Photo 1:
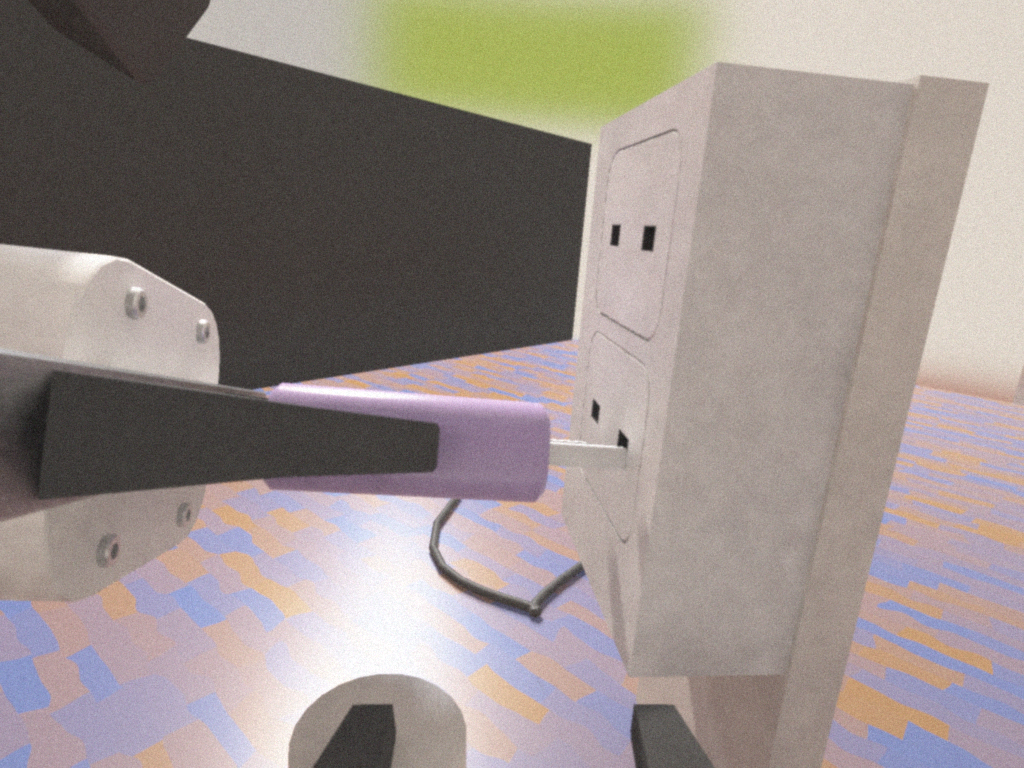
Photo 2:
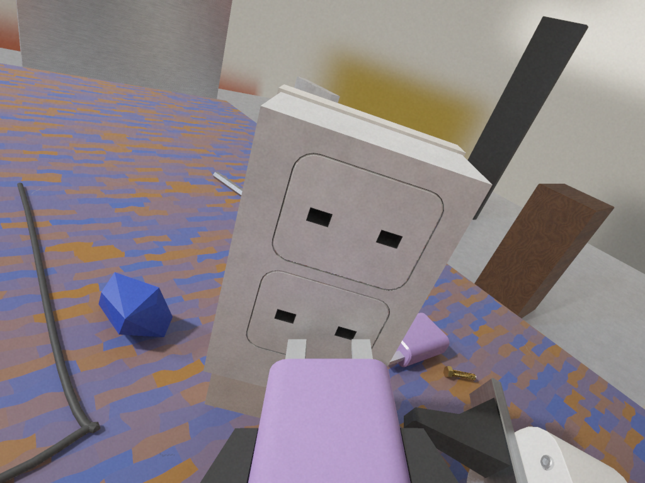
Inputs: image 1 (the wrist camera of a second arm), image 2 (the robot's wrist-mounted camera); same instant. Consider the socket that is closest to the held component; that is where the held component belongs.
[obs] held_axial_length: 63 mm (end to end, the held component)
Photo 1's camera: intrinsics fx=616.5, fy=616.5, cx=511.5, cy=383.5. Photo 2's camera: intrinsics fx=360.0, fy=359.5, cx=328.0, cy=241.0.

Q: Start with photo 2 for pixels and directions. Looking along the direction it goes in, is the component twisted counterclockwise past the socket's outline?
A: Yes.

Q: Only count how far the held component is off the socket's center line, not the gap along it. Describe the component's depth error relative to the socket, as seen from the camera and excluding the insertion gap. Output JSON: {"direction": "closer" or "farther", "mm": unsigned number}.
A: {"direction": "farther", "mm": 5}

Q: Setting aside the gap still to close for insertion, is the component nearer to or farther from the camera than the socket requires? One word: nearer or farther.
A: farther

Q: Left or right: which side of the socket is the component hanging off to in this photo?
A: right

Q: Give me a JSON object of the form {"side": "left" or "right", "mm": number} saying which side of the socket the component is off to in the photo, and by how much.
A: {"side": "right", "mm": 5}

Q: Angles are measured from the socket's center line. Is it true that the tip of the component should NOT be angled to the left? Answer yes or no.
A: yes

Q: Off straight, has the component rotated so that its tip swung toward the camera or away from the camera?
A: Away from the camera

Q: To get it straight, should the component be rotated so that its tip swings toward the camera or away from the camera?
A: Toward the camera
